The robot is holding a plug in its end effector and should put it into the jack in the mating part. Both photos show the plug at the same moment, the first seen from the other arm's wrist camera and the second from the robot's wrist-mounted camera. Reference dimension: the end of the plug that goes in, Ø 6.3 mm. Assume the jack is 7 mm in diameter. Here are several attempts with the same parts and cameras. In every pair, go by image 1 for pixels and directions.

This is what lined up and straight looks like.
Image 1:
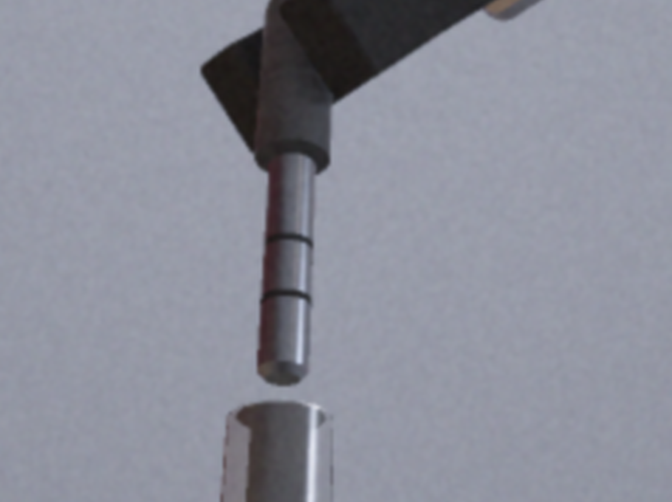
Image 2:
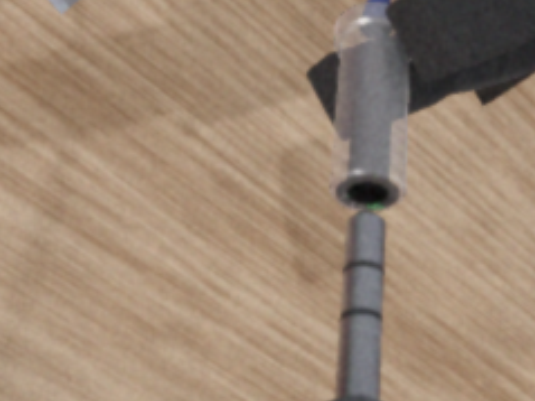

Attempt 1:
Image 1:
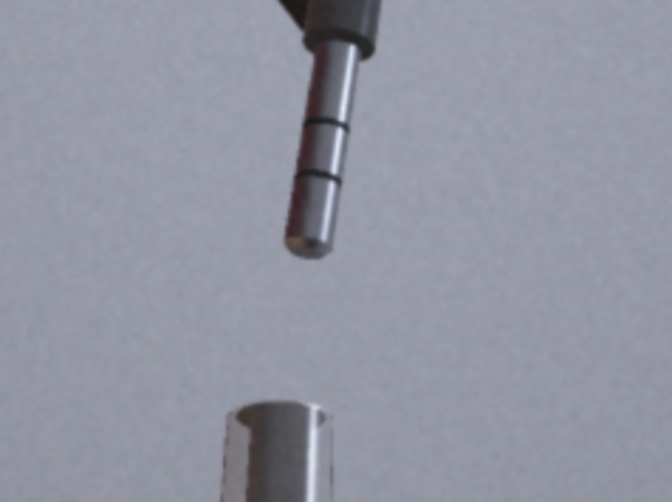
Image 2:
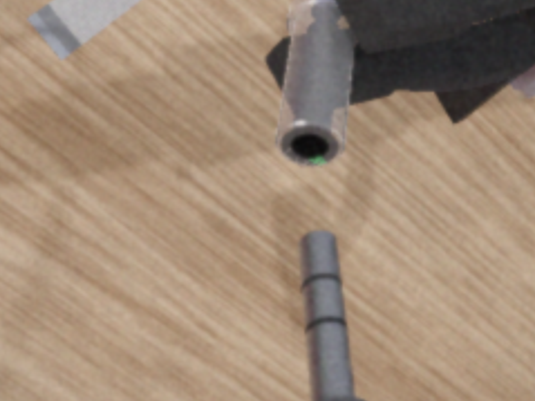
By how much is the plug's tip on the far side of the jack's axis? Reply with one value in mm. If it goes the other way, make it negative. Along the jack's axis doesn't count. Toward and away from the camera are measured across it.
-2.2

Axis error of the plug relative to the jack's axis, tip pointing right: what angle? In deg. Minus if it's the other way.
-7

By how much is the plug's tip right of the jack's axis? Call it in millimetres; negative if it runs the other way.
2.4

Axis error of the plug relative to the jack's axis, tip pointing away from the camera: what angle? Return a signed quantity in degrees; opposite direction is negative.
8
